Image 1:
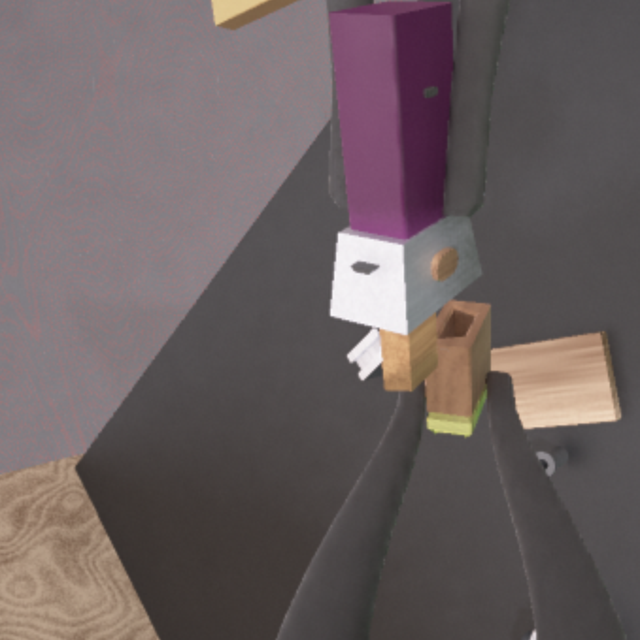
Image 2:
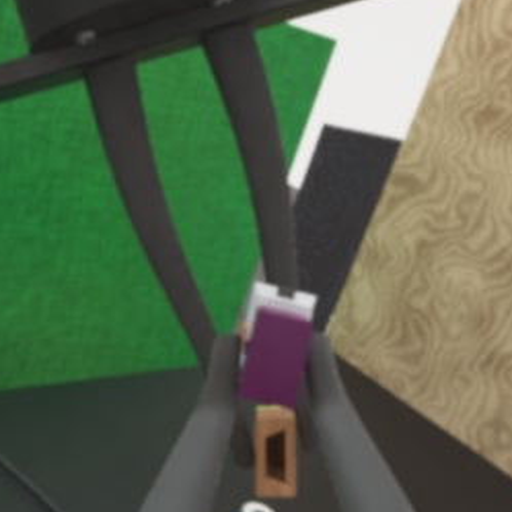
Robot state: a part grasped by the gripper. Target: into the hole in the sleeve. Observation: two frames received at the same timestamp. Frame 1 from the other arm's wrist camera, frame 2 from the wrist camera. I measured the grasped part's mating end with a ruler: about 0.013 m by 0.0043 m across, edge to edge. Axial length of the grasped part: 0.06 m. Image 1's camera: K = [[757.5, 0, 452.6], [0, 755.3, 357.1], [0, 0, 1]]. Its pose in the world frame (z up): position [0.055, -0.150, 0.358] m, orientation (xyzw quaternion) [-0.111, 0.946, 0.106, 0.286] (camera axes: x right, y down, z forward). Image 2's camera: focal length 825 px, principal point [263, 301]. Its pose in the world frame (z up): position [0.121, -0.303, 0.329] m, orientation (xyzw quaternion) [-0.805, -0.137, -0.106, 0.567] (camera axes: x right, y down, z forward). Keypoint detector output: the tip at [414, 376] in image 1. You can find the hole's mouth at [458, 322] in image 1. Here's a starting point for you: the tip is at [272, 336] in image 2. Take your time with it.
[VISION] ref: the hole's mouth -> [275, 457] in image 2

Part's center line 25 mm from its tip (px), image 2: [273, 344]
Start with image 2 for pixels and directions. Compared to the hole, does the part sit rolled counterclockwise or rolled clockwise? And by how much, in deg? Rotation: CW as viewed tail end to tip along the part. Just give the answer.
15 deg clockwise
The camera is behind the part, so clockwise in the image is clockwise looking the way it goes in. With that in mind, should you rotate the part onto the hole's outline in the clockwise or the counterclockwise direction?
Rotate it in the counterclockwise direction.
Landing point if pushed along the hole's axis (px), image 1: [416, 403]
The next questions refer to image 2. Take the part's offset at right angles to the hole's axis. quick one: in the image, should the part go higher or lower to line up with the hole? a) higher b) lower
b
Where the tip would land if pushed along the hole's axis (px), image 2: [272, 335]
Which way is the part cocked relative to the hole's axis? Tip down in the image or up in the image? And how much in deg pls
1 deg up
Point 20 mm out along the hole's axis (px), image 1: [456, 236]
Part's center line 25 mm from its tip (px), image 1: [406, 246]
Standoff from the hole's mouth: 6 mm
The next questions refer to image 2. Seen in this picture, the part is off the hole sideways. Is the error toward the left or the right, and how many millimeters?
Toward the left, 1 mm
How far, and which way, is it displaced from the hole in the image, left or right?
1 mm left
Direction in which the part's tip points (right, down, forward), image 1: [0.03, 0.86, 0.51]
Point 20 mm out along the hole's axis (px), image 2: [276, 474]
